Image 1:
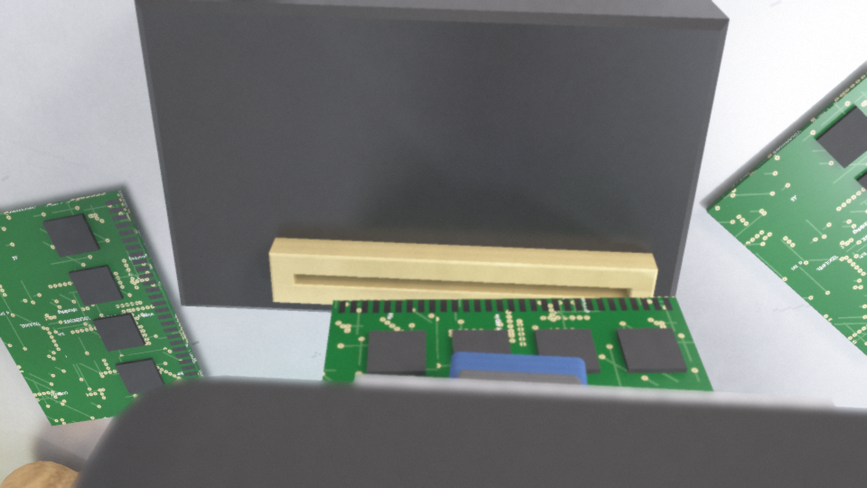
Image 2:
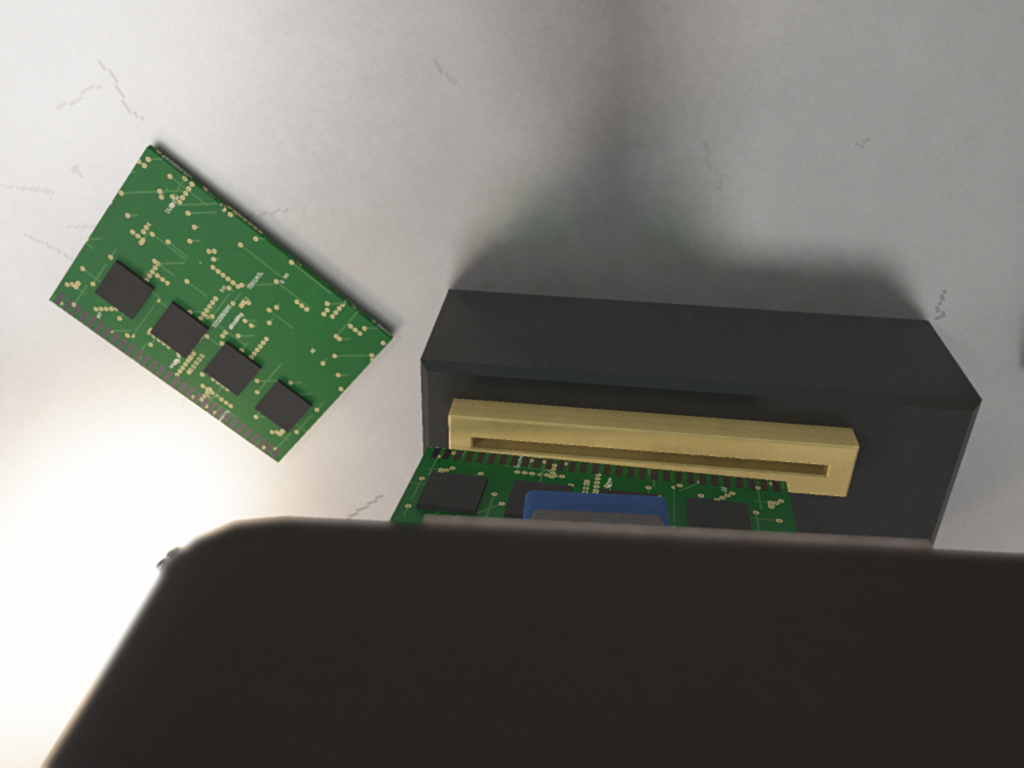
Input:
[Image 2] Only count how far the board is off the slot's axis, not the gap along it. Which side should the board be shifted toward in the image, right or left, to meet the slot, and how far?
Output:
Right, 7.9 mm
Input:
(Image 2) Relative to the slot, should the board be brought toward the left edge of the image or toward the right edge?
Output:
It should be brought toward the right edge.
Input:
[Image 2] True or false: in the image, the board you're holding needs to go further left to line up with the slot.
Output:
False
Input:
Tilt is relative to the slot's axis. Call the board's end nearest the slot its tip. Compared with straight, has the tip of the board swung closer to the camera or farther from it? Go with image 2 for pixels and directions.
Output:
farther
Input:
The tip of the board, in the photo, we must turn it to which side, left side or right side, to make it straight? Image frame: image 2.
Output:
left
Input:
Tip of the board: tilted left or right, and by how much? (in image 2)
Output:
Right by 3°
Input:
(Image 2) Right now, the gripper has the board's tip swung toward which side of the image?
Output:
Right
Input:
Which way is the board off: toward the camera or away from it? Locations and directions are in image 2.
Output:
Toward the camera, 0.7 mm.
